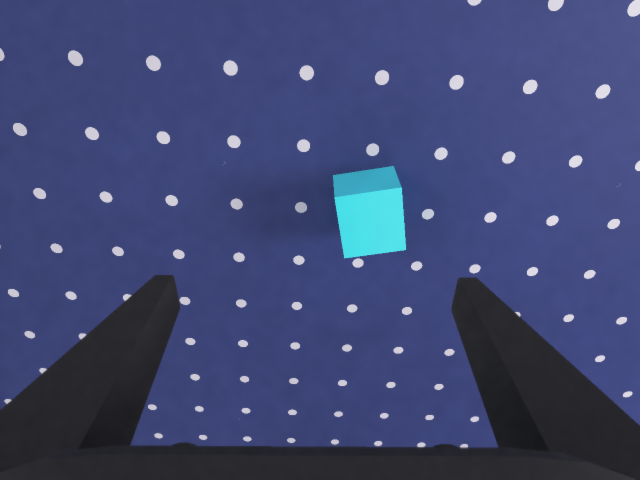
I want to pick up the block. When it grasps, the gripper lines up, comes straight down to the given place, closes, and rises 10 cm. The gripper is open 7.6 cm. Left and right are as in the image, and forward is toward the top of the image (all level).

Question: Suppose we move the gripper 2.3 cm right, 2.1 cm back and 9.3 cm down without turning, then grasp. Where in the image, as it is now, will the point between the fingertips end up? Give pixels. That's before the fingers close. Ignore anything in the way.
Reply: [365, 204]

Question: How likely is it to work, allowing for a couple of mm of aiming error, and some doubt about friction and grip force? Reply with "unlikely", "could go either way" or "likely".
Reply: likely

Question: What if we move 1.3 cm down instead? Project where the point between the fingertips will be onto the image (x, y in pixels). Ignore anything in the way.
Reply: [316, 264]

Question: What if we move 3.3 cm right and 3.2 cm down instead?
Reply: [414, 232]
